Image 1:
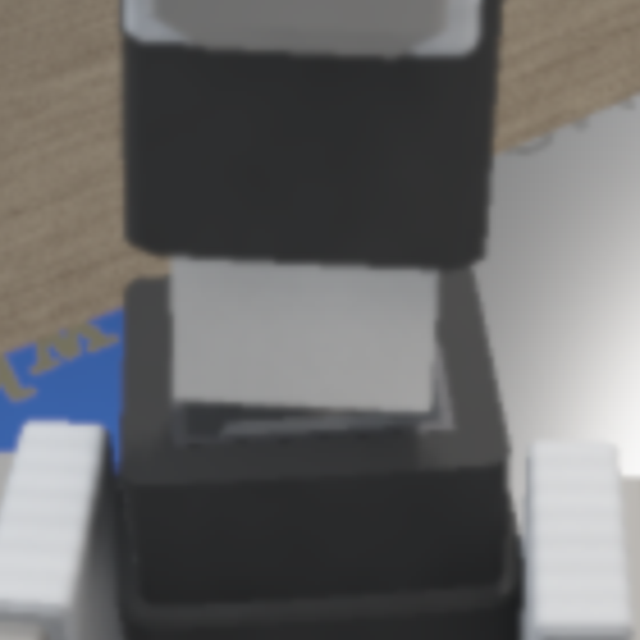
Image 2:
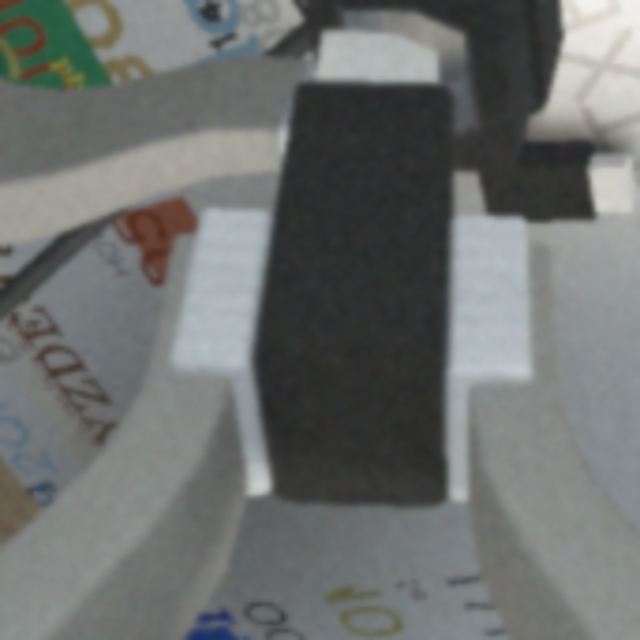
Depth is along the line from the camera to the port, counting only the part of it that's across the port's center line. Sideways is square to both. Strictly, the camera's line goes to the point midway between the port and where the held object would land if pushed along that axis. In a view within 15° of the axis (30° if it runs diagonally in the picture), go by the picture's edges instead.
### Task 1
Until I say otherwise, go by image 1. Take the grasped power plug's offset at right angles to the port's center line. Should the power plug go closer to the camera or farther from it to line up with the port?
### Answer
Farther

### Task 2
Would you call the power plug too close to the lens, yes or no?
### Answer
Yes

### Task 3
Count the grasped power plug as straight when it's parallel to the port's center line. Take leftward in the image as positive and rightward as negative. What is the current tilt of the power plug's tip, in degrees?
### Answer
2.8°

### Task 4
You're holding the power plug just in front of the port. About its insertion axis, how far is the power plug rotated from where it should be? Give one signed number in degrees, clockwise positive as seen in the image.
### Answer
+6.6°

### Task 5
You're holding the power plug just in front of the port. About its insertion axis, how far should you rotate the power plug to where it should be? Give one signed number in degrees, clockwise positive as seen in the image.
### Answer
-6.6°

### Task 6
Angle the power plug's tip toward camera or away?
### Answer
away
